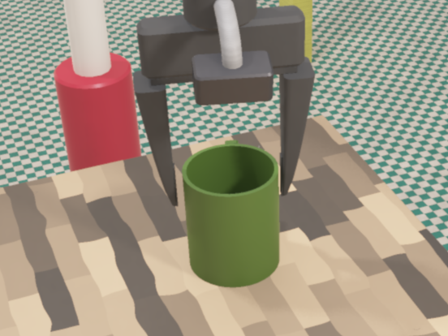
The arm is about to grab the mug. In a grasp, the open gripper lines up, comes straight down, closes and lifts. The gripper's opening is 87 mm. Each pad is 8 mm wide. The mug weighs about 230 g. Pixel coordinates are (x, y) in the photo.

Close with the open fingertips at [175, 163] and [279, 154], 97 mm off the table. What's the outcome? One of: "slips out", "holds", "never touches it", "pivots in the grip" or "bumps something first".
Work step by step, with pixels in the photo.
Way in: clear.
Between the pads: nothing. They close 4 mm short of it.
Answer: never touches it
